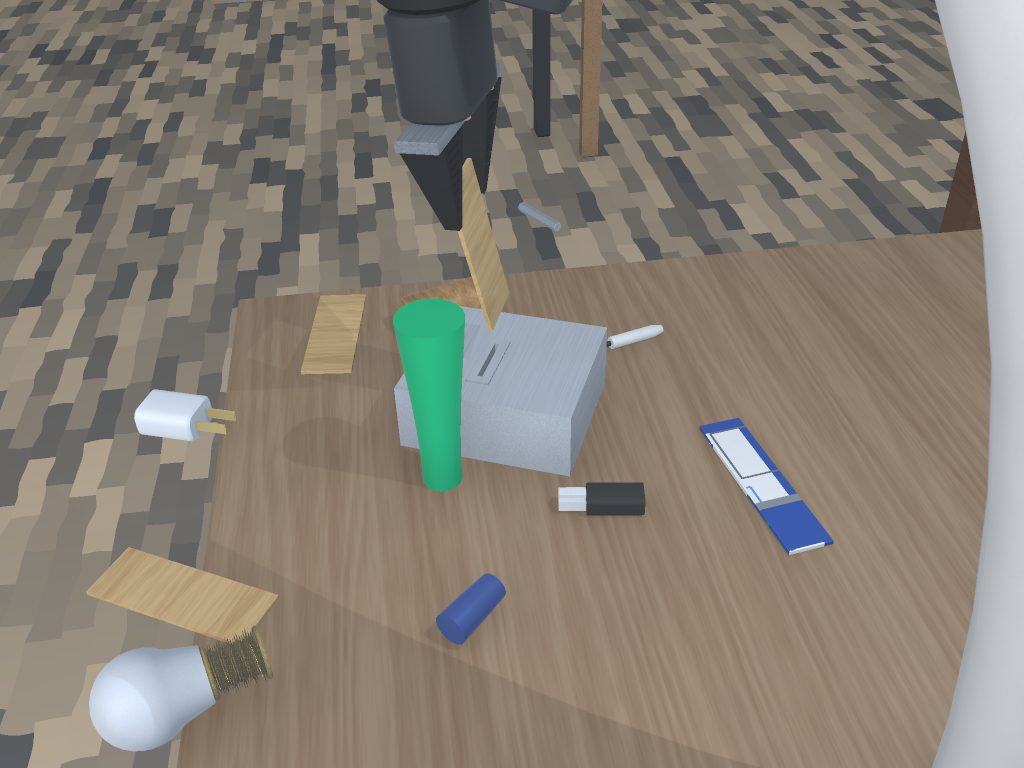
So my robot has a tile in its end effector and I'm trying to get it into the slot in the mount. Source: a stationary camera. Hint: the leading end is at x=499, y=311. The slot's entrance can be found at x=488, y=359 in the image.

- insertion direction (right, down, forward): [0.02, 0.80, 0.60]
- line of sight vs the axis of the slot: 54°
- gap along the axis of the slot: 28.1 mm
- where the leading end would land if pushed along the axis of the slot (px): x=500, y=351
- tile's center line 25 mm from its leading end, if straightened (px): x=497, y=273
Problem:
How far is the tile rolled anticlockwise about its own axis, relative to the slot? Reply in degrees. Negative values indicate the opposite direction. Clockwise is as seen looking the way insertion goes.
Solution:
-1
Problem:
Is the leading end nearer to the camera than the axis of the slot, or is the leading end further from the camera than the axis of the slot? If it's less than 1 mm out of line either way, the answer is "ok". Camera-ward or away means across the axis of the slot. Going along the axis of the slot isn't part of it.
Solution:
further
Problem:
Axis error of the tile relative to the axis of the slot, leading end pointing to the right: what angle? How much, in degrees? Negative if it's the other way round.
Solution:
11
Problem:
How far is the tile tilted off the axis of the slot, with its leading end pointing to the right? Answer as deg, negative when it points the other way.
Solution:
11
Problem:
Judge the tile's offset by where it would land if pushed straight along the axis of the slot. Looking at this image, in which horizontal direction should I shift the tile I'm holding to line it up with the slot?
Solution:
To the left.
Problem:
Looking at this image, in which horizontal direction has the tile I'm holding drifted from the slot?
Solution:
To the right.
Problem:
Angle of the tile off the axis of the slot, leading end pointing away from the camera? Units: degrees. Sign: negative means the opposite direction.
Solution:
7
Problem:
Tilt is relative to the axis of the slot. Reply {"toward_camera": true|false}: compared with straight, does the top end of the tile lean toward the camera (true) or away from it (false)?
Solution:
{"toward_camera": true}
